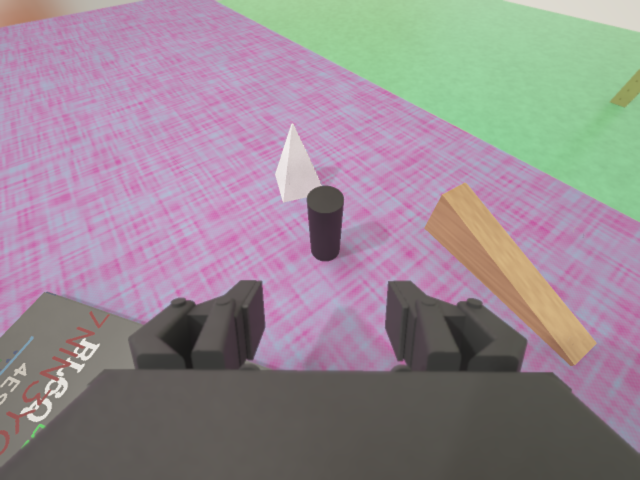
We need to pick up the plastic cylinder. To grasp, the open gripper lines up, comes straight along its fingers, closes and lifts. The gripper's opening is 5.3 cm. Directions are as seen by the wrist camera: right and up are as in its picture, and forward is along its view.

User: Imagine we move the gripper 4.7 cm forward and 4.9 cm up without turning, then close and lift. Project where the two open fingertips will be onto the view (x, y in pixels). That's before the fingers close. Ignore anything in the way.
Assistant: [280, 206] and [366, 205]

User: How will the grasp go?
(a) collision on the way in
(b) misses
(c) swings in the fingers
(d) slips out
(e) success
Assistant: e
